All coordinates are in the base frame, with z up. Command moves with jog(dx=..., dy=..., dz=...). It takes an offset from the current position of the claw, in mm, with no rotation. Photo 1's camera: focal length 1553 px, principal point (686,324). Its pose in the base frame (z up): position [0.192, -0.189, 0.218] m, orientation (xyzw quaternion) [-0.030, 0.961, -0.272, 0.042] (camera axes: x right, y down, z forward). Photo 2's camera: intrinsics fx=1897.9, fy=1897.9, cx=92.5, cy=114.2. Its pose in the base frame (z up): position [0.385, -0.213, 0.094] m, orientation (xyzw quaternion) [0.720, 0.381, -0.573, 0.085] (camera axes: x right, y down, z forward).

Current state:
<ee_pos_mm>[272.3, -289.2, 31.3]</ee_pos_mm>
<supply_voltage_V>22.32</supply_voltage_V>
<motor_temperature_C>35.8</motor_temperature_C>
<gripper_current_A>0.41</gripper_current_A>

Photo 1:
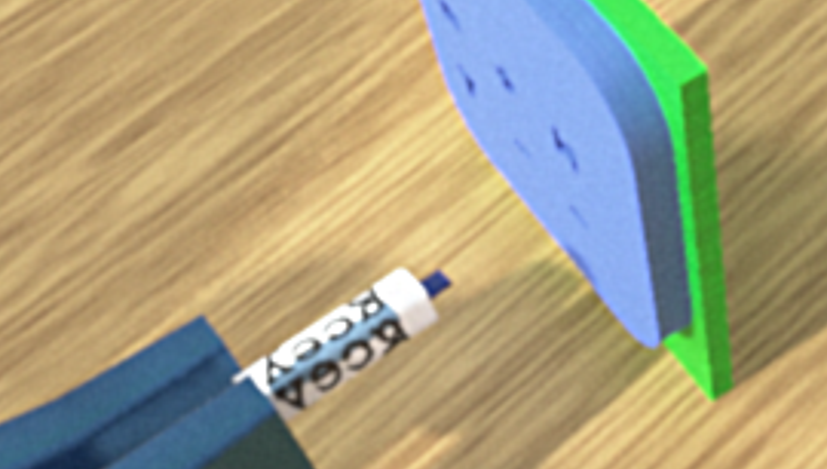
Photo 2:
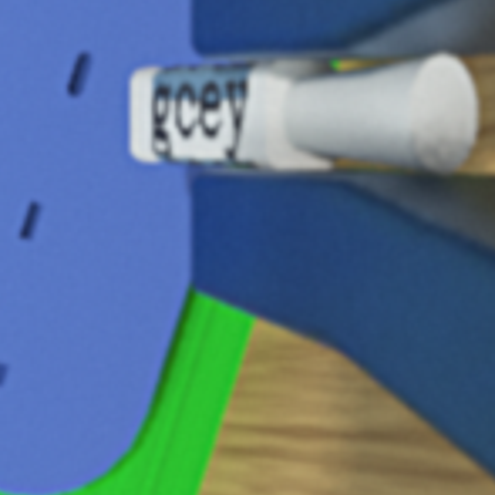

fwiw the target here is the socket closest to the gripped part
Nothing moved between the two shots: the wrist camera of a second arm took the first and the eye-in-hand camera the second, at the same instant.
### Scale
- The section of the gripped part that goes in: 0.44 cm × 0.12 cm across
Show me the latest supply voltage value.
22.32 V
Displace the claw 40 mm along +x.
jog(dx=40.0, dy=0.0, dz=0.0)
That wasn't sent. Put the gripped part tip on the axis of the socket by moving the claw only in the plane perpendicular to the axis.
jog(dx=-2.0, dy=2.4, dz=0.2)
